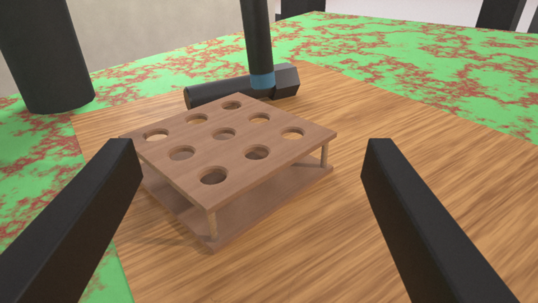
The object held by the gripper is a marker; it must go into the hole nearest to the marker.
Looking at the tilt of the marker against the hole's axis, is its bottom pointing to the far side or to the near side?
Near side
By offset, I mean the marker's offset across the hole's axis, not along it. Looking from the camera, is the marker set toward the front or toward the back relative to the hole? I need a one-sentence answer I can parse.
It is set toward the back.
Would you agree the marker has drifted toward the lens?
No
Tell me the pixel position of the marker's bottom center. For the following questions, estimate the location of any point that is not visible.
[263, 86]
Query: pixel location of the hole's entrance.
[256, 151]
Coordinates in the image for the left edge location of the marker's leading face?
[253, 87]
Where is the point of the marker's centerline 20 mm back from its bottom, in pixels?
[259, 53]
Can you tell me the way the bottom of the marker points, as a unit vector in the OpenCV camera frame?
[0.11, 0.87, 0.47]
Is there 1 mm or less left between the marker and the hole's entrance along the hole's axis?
No
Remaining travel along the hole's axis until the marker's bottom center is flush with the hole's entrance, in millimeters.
41.3 mm
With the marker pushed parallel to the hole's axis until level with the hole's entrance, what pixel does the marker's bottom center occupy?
[265, 144]
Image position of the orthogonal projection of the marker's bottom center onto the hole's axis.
[253, 92]
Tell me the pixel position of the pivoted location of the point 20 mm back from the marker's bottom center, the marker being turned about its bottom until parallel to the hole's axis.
[262, 53]
